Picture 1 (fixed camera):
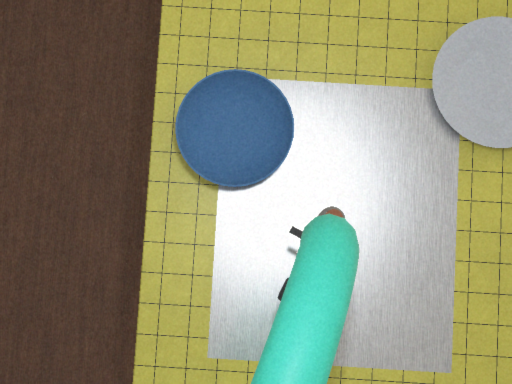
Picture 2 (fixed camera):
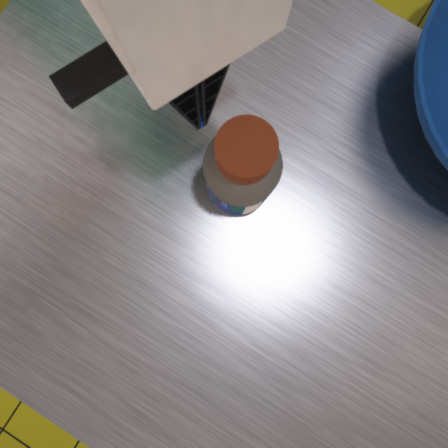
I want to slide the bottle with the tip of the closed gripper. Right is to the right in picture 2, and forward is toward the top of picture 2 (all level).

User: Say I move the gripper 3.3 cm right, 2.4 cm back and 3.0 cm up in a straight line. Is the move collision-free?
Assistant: No
